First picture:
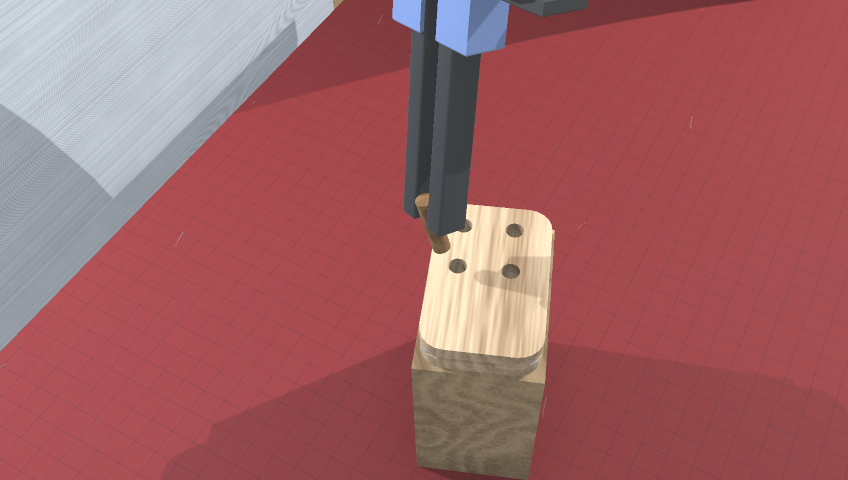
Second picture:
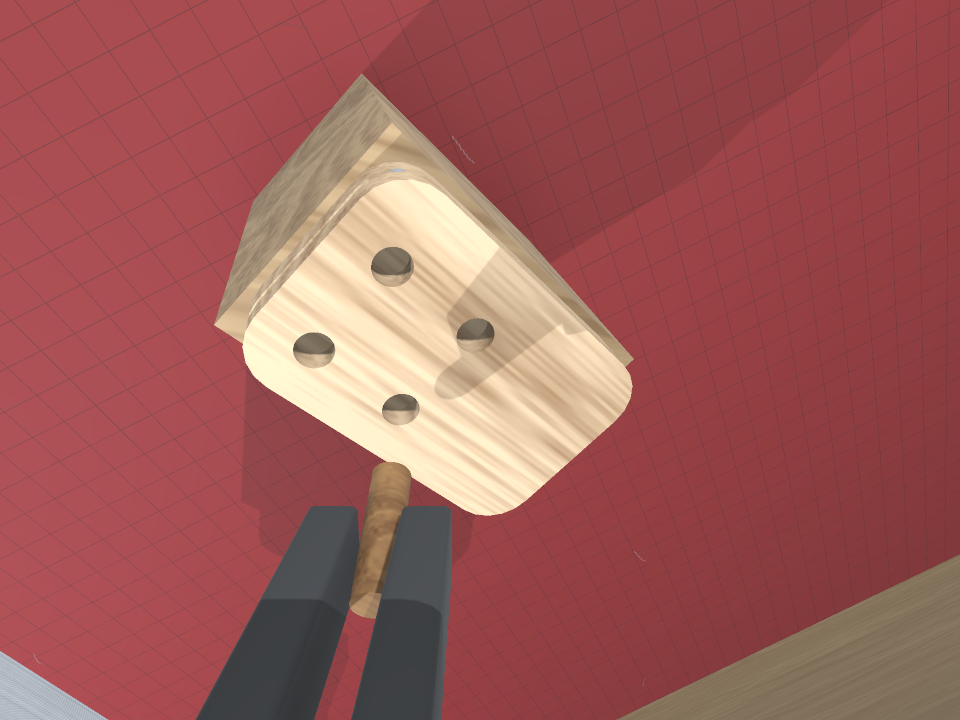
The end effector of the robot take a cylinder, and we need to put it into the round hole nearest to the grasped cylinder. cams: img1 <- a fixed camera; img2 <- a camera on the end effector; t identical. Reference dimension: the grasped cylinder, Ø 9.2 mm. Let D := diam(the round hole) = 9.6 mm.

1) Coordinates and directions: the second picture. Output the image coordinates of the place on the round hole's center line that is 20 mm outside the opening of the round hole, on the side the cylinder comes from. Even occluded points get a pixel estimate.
(410, 458)
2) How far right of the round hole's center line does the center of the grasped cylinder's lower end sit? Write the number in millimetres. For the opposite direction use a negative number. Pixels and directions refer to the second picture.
-5.0
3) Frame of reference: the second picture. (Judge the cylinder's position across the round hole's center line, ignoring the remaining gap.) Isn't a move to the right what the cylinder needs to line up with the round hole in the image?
Yes
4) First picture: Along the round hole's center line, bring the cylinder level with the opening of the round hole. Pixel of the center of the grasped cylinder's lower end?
(441, 267)
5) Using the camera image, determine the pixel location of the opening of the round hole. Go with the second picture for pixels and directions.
(400, 409)
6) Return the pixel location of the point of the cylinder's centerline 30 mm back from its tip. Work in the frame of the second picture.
(375, 589)
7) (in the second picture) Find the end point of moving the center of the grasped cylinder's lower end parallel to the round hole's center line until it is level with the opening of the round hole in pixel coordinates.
(385, 434)
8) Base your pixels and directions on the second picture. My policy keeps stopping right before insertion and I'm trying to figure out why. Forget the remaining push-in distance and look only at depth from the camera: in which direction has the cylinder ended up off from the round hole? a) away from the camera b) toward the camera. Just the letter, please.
a
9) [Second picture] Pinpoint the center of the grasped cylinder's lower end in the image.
(391, 475)
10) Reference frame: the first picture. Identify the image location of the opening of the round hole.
(457, 265)
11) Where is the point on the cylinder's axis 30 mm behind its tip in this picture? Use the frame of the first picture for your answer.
(426, 204)
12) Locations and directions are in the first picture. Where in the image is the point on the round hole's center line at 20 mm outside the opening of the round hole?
(458, 241)
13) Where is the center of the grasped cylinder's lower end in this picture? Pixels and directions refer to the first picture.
(441, 247)
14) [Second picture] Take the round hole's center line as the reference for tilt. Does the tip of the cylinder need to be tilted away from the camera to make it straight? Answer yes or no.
yes
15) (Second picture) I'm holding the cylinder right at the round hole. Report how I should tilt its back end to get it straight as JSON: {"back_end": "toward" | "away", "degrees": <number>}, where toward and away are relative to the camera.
{"back_end": "toward", "degrees": 7}
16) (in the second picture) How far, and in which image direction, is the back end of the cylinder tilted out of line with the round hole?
13° to the left
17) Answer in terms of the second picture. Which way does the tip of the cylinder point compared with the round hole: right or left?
Right
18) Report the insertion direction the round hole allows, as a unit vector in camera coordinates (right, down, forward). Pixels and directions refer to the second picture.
[-0.22, -0.48, 0.85]
